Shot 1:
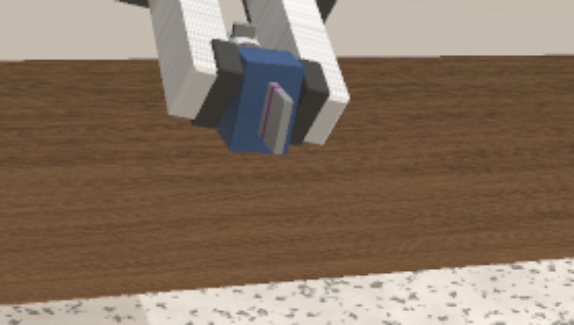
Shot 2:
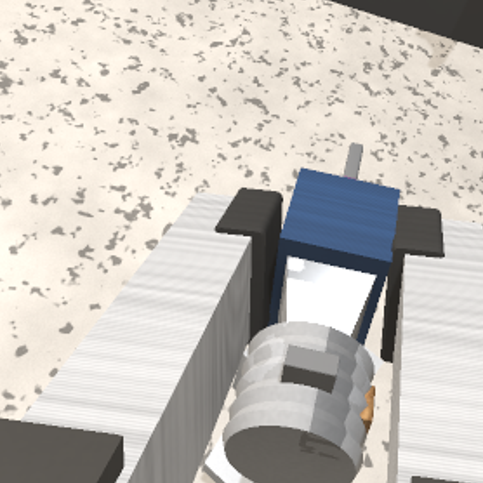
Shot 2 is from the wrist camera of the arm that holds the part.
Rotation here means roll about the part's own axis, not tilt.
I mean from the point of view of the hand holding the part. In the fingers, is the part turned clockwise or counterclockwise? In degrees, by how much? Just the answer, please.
7 degrees clockwise
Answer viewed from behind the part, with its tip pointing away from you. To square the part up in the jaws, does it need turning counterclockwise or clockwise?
Counterclockwise
